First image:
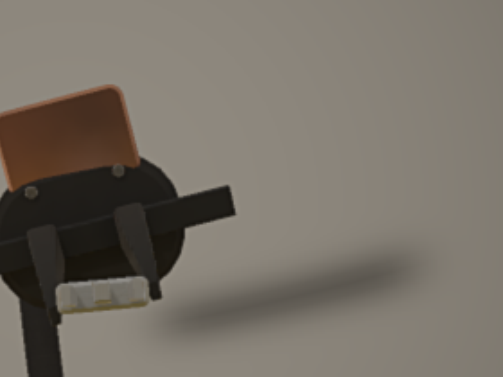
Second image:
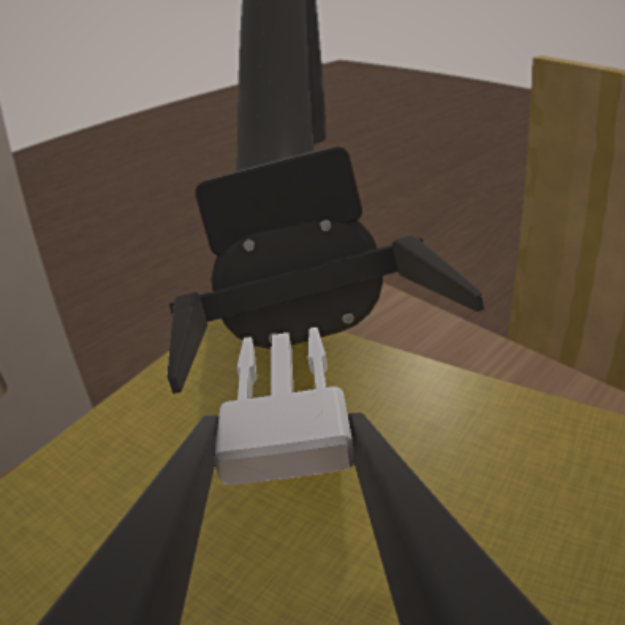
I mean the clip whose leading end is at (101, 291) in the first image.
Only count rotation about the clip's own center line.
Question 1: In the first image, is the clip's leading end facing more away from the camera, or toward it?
Toward
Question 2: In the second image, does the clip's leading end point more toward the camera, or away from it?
Away
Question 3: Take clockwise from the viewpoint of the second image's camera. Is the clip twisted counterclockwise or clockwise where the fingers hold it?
Counterclockwise
